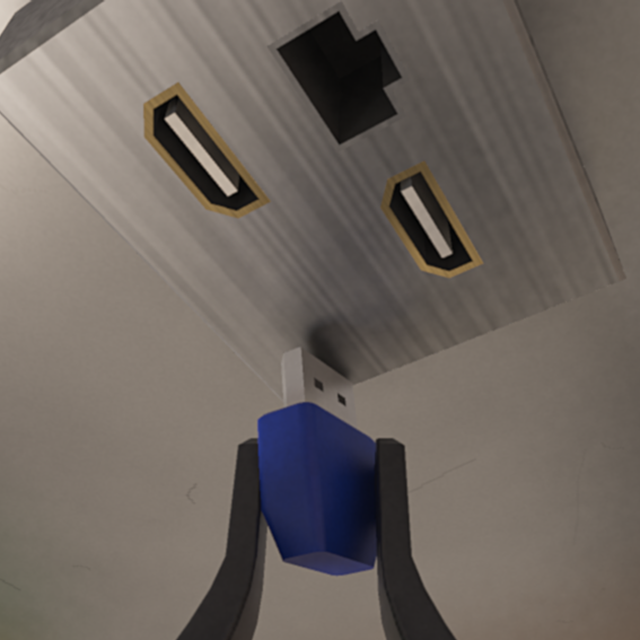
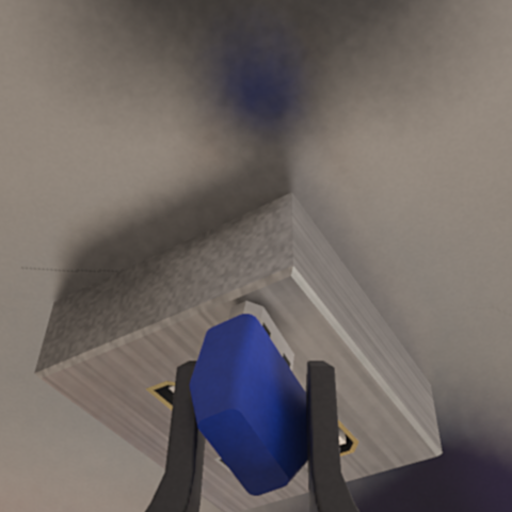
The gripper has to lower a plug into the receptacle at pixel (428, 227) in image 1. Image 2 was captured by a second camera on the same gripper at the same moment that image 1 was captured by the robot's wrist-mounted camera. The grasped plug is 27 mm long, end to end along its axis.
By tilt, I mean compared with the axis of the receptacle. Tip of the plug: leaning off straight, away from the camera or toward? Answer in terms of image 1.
Toward
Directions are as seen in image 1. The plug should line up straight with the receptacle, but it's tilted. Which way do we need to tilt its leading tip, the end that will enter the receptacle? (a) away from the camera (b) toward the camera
a
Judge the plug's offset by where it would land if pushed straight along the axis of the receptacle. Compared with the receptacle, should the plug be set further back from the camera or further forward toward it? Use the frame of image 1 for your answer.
Further forward
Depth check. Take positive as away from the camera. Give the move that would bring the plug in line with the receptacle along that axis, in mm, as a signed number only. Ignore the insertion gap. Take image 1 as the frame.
-21.8
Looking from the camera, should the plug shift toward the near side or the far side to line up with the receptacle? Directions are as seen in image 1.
Near side
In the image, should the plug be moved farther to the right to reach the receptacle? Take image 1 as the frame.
Yes
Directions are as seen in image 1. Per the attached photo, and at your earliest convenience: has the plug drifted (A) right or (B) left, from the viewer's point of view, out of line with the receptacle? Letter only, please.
B
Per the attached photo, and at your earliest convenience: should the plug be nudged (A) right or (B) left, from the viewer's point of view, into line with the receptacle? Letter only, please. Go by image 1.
A
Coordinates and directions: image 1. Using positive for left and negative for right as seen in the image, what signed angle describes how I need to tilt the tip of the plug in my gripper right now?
-4°
